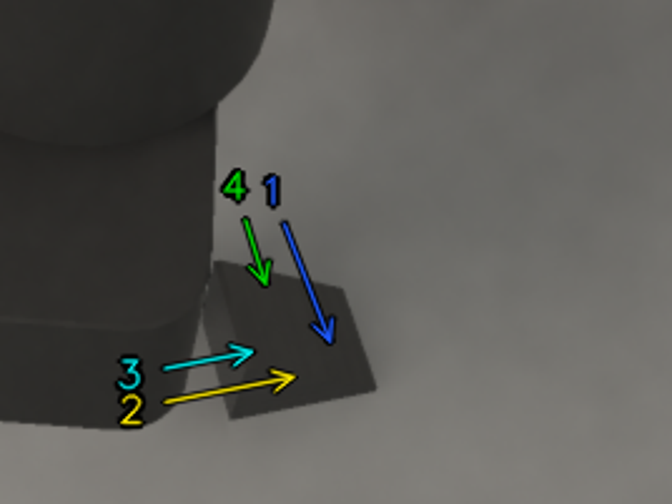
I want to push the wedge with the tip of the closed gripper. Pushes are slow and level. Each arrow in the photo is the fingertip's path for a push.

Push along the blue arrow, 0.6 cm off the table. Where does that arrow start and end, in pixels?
From (284, 223) to (329, 340)

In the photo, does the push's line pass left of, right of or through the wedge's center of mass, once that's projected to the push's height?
Right of it

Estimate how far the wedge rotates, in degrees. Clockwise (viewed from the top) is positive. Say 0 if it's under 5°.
43
